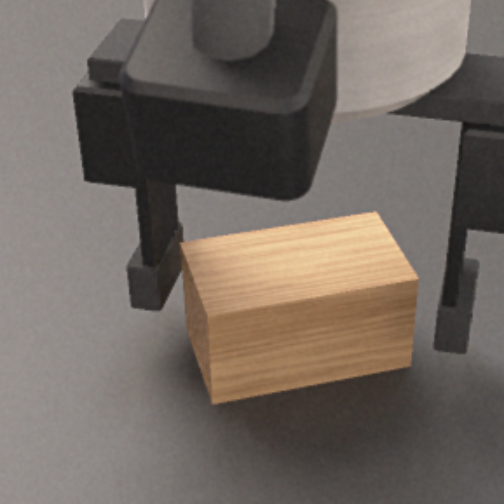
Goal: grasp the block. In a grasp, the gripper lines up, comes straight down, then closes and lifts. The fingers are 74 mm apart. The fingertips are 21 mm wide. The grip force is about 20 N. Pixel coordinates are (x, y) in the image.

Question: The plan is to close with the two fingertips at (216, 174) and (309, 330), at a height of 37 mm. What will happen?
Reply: The fingers miss it, and close on air.
